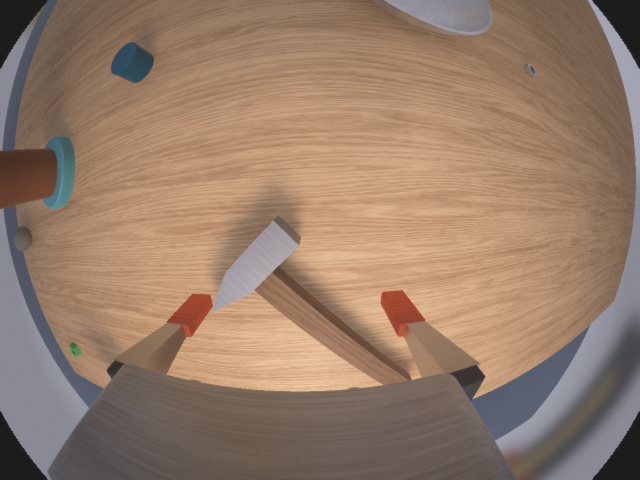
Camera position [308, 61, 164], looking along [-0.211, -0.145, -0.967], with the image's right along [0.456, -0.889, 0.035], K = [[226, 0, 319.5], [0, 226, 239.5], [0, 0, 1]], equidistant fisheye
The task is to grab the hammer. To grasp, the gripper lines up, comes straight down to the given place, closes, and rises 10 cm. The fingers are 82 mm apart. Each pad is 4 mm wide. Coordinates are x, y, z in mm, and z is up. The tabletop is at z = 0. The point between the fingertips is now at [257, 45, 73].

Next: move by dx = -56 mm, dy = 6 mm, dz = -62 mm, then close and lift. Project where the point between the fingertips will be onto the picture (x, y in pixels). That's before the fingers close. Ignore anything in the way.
[264, 313]

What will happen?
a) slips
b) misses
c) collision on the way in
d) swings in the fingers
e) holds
c

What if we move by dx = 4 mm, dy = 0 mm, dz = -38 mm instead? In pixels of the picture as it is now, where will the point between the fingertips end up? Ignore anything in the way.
[301, 265]

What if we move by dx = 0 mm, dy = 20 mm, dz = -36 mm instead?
[268, 258]

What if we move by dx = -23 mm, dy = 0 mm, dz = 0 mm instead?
[275, 335]

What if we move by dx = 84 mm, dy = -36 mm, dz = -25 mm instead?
[423, 177]
